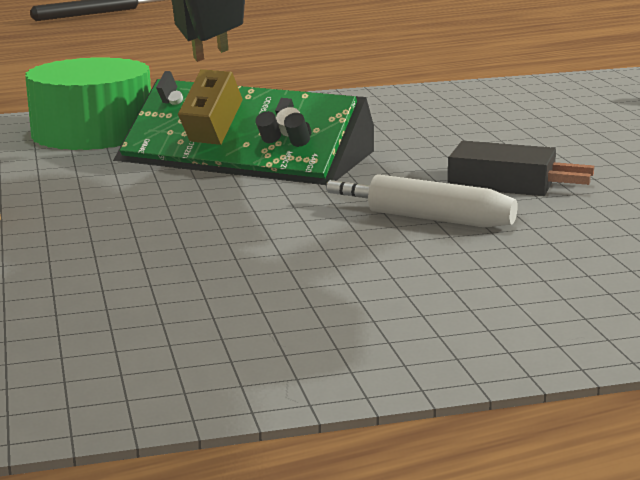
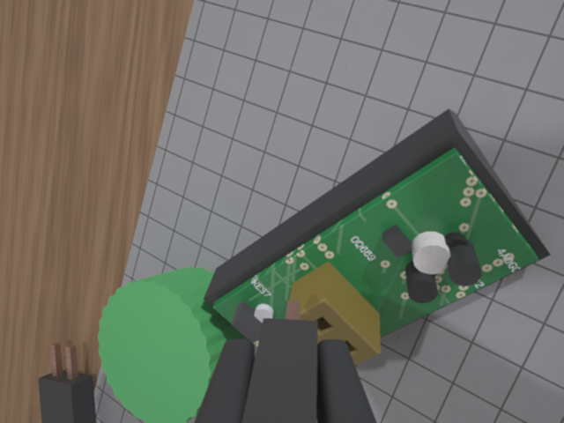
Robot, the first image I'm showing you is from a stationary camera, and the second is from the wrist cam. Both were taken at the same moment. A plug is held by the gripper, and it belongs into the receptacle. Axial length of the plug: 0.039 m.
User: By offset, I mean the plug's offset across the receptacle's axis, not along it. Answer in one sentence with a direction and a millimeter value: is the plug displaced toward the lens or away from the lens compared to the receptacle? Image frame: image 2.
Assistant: It is displaced 7.1 mm toward the lens.
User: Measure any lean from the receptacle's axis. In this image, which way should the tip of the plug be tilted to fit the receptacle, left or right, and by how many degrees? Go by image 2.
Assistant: Right, 3 degrees
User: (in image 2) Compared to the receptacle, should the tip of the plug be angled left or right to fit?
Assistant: Right.
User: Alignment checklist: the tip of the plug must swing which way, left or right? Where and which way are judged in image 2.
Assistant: right
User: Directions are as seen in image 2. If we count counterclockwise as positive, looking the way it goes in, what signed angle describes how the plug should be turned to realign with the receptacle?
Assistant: 41°
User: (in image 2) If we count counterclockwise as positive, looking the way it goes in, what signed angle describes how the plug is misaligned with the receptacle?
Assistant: -41°
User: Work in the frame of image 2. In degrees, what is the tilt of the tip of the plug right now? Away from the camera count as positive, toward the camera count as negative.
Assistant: +12°
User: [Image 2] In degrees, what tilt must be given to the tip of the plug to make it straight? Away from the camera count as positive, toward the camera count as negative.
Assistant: -12°
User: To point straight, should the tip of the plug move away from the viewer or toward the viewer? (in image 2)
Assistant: toward
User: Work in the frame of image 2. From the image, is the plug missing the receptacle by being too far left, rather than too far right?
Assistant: Yes
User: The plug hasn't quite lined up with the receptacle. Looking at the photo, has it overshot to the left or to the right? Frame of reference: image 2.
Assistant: It has overshot to the left.
